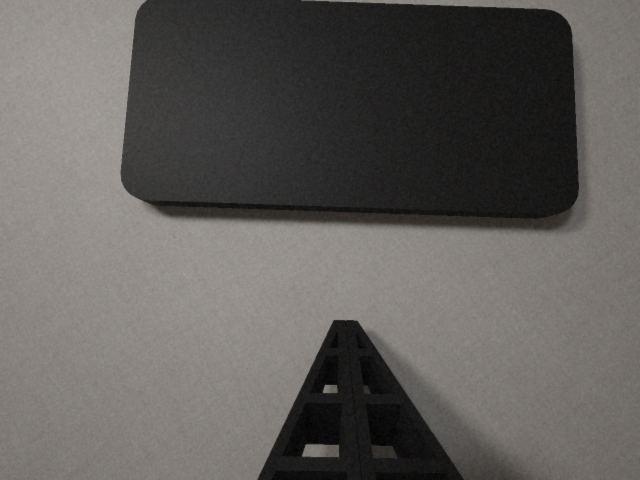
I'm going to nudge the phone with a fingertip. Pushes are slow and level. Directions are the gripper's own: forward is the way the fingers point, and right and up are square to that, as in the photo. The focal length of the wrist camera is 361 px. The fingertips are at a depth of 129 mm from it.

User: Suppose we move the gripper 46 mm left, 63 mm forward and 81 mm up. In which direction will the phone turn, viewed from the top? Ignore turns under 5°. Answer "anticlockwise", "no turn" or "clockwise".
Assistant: clockwise

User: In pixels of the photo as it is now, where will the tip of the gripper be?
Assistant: (228, 58)

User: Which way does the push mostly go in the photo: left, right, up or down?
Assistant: up
